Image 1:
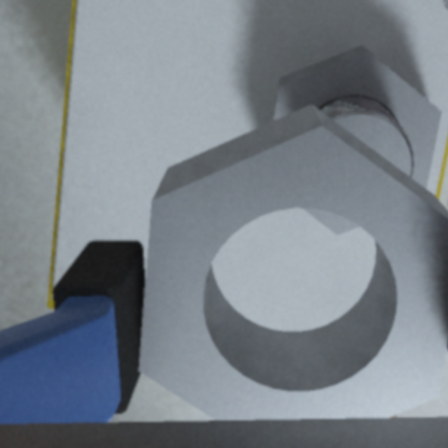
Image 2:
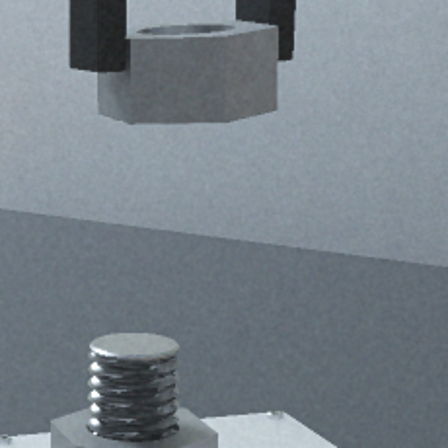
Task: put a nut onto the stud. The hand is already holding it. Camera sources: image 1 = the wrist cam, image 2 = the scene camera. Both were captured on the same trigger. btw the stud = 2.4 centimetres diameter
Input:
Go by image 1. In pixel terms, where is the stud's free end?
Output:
(359, 166)
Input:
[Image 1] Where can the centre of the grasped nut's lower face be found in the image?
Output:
(293, 254)
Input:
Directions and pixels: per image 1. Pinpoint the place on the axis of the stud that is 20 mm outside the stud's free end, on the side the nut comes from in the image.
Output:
(367, 187)
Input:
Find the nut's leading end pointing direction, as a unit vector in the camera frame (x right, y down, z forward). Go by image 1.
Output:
[-0.05, -0.26, 0.97]
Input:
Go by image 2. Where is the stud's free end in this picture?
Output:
(134, 343)
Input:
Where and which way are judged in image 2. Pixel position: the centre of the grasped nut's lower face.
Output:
(186, 112)
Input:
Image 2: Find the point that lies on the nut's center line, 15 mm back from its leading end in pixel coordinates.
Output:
(186, 51)
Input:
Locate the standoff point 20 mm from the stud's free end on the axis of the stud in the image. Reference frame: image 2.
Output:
(135, 267)
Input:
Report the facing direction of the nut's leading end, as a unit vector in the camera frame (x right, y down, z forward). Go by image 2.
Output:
[0.06, 0.95, 0.31]
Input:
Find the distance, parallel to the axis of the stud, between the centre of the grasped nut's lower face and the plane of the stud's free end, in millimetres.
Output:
58 mm
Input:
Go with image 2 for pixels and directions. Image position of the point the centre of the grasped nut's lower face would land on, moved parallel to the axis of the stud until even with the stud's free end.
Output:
(179, 336)
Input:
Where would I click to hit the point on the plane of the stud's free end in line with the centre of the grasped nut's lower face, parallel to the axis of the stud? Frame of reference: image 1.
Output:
(293, 170)
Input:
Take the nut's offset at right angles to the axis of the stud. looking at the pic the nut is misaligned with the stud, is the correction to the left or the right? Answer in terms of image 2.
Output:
to the left
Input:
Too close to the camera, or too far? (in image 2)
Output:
Too far.
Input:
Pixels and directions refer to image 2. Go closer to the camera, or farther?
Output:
Closer.
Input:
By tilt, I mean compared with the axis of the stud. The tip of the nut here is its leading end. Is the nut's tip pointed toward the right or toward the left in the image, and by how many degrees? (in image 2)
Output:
Toward the right, 2°
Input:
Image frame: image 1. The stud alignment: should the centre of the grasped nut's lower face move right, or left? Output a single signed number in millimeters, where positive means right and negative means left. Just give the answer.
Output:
14
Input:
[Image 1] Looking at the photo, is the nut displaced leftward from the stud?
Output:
Yes
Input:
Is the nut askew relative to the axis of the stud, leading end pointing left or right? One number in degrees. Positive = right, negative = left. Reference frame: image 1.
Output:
-2
